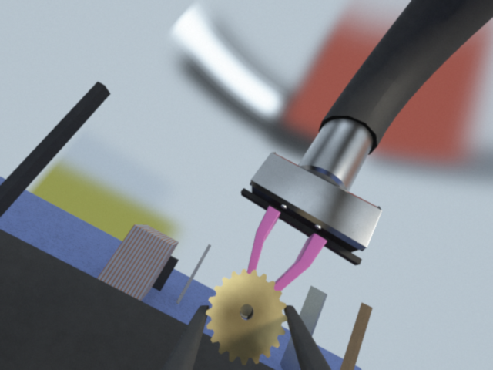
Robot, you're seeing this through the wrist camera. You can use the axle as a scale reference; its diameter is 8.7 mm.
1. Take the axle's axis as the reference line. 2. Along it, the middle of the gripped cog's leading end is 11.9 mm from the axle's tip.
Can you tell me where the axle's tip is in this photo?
(246, 309)
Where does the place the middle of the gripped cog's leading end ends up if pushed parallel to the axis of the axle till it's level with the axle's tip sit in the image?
(246, 311)
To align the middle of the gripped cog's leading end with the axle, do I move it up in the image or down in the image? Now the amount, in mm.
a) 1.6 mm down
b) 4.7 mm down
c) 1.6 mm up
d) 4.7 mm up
c
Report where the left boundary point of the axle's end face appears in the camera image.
(240, 309)
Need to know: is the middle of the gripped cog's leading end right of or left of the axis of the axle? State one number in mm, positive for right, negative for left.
+0.3
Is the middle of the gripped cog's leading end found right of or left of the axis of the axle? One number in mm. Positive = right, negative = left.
+0.3
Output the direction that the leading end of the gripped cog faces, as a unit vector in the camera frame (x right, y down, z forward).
[-0.03, 0.51, 0.86]
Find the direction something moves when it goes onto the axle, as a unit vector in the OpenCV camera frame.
[0.00, 0.51, 0.86]
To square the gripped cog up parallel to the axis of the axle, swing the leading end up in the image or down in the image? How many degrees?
0 degrees
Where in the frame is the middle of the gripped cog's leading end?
(246, 311)
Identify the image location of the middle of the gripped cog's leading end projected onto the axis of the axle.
(246, 309)
